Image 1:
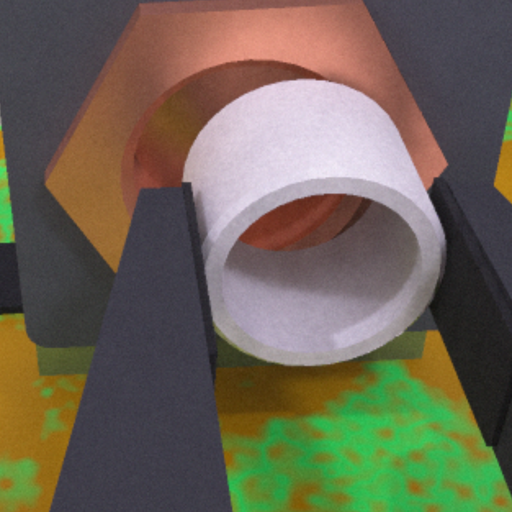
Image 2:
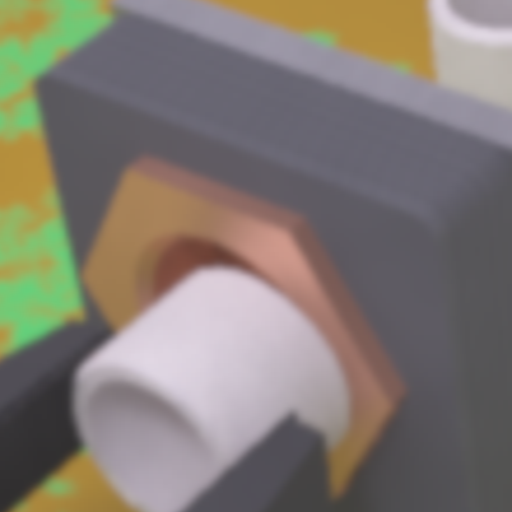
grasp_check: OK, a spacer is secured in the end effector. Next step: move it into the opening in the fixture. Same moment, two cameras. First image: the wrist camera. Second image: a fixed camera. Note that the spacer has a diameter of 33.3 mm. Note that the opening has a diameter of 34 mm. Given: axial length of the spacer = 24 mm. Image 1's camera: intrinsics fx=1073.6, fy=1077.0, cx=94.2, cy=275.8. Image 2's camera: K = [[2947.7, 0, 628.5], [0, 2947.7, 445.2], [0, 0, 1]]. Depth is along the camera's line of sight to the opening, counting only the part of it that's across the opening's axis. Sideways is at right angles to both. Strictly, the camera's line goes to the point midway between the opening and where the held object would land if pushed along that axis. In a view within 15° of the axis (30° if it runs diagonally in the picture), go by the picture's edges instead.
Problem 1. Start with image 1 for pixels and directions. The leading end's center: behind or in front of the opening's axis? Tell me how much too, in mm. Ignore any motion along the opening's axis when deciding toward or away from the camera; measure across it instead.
2.3 mm behind
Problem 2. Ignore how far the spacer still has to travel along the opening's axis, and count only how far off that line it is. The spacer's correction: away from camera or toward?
Toward the camera.
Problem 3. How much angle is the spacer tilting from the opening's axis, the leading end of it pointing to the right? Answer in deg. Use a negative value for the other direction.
0
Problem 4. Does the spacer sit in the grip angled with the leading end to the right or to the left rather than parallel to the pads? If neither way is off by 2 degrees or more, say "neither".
neither
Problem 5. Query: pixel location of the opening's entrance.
(245, 174)
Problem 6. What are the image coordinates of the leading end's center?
(292, 179)
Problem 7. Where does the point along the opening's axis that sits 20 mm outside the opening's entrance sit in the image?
(263, 252)
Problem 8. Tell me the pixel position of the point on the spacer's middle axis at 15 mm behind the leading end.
(309, 237)
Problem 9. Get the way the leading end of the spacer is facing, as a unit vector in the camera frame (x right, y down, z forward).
[-0.01, -0.61, 0.80]
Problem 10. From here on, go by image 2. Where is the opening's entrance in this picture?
(231, 340)
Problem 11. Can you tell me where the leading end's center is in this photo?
(262, 362)
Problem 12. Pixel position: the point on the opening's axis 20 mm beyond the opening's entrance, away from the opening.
(144, 414)
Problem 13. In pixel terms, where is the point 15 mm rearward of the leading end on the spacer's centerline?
(197, 418)
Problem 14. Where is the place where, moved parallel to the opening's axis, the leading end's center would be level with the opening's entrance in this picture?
(267, 357)
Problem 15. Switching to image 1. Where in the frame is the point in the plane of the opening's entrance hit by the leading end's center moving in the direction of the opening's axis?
(291, 175)
